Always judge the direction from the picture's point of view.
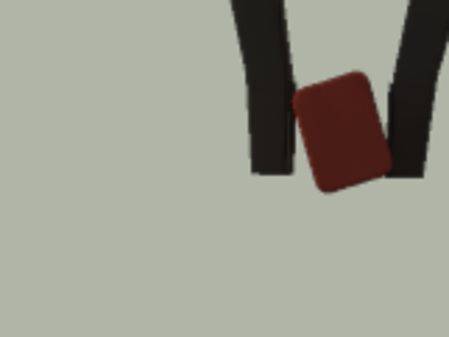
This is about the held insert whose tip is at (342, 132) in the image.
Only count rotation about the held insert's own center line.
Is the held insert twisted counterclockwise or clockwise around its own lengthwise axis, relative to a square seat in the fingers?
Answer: counterclockwise
